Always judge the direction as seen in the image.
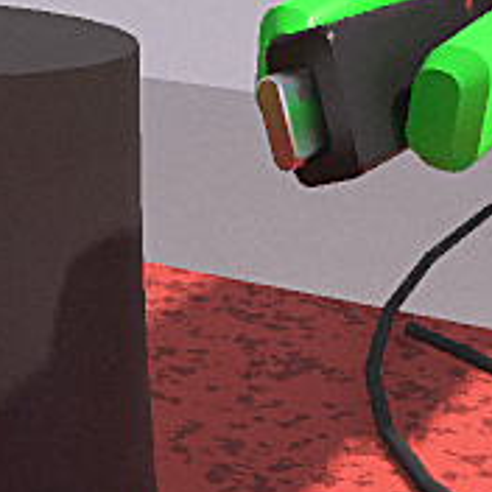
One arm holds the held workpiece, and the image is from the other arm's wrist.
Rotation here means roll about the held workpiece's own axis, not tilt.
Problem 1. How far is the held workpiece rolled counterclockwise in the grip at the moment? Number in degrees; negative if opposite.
+25.5
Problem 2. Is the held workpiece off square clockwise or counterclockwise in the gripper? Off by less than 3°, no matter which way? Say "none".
Counterclockwise
